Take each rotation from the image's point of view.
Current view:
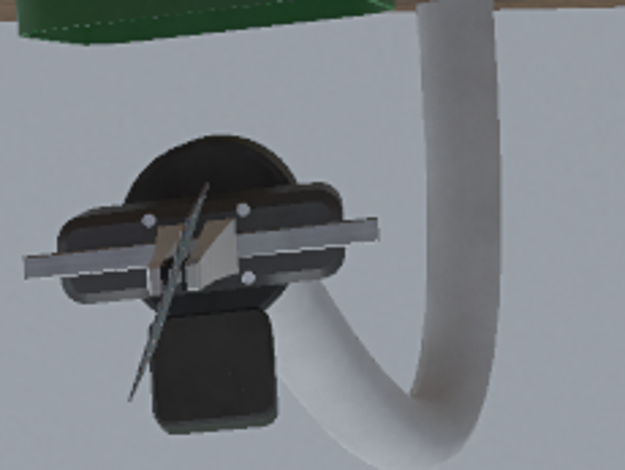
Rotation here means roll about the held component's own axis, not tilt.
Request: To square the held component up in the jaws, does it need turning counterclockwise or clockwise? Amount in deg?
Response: counterclockwise, 24 degrees
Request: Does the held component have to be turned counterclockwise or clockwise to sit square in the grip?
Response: counterclockwise
